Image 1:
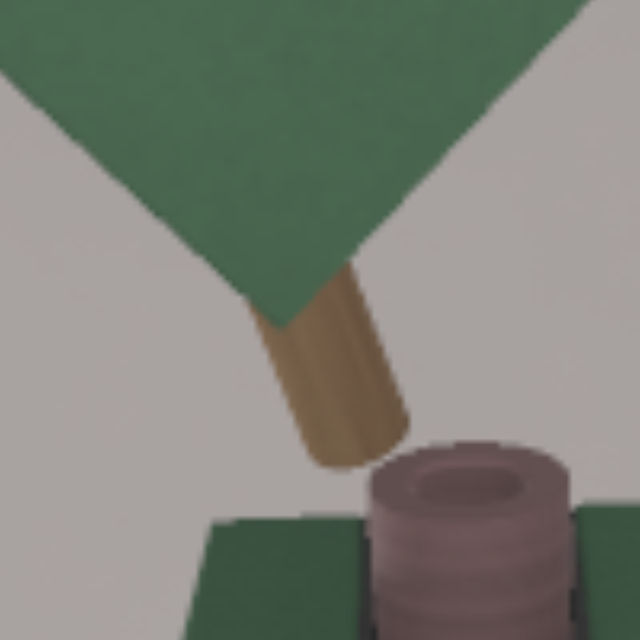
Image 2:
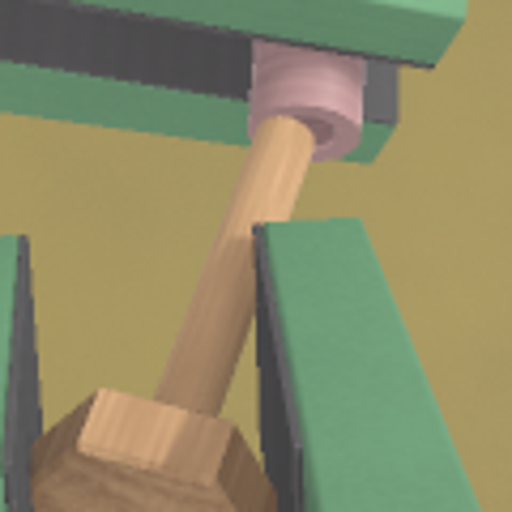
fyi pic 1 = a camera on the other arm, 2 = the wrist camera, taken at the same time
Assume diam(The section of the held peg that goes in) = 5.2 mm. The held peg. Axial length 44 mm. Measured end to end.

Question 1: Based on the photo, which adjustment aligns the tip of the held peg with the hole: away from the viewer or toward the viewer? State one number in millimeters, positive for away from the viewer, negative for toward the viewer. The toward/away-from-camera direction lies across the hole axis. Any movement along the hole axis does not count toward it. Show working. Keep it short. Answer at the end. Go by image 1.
Image 1: tip at (358, 434), hole at (468, 480)
Image 2: tip at (285, 139), hole at (304, 134)
Let g be the gap along the axis, d the offset away from image 1's camera, and s the offset to the right in image 1
s ≈ -5.2 mm
In image 1 it looks 2.4 mm out along the axis: 0.92 g + 0.39 d + 0.01 s = 2.4
In image 2 it looks -1.6 mm across the axis (right is positive): 0.97 d - 0.22 s = -1.6
Solving: g = 3.9 mm, d = -2.8 mm
So: 2.8
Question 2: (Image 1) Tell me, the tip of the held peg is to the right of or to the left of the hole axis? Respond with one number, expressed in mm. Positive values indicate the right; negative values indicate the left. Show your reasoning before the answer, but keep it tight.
Tip at (358, 434), hole at (468, 480)
Gap along the axis ≈ 3.9 mm
Pushed straight in, it lands at (362, 508)
Its miss has a component of 107.5 px to the left
Scale that way ≈ 20.51 px/mm
Offset = 107.5 / 20.51 = 5.2 mm
So: -5.2
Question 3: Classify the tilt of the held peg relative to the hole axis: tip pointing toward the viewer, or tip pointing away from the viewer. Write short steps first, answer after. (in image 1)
If it were straight, the held peg would be seen about 68° from end-on
It's seen about 54° from end-on
Its tail end leans 68 - 54 = 14° toward the viewer, so its tip points away from the viewer
So: Away
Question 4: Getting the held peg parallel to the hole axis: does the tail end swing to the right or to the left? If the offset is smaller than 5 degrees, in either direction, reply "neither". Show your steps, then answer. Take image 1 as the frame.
Tip at (358, 434)
10 mm back along its center line: (293, 269)
If it were straight, that would be at (347, 235)
The difference has a component of 53.8 px to the left
At about 21.66 px/mm, that's 53.8 / 21.66 = 2.5 mm
Its tail end leans asin(2.5 / 10) = 14° that way, so its tip points to the right
So: Right
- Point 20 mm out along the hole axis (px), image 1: (452, 86)
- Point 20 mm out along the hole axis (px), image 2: (289, 340)
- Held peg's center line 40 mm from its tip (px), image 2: (153, 496)
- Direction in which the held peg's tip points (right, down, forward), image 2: [0.25, -0.71, 0.66]
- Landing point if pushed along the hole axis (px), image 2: (288, 100)
